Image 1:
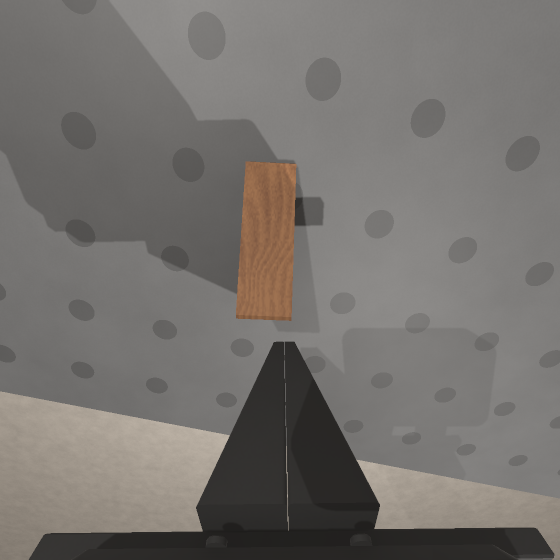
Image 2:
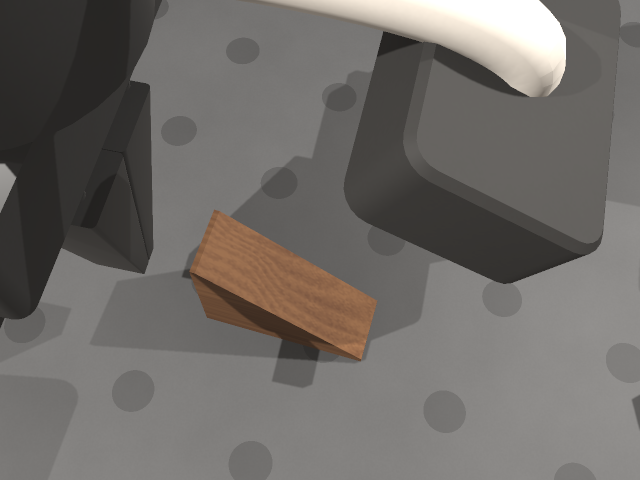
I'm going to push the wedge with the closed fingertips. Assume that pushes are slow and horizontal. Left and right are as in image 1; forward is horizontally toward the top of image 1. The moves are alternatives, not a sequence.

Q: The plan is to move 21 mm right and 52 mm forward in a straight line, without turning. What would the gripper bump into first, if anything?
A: The wedge

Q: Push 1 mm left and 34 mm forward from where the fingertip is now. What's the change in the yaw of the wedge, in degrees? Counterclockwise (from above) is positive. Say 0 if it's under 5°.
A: 7

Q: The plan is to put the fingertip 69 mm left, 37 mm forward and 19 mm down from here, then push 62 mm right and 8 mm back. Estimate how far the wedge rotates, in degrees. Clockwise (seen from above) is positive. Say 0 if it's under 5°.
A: -38

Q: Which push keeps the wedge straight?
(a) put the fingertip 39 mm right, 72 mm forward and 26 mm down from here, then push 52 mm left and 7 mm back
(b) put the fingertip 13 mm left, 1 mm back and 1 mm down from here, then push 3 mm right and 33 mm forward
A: (b)

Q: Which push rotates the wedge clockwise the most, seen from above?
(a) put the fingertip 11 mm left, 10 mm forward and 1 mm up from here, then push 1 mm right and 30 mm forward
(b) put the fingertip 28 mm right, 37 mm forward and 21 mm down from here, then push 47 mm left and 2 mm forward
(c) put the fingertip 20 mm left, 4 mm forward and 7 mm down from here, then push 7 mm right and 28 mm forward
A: (b)

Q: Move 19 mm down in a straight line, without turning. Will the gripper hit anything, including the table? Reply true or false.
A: false
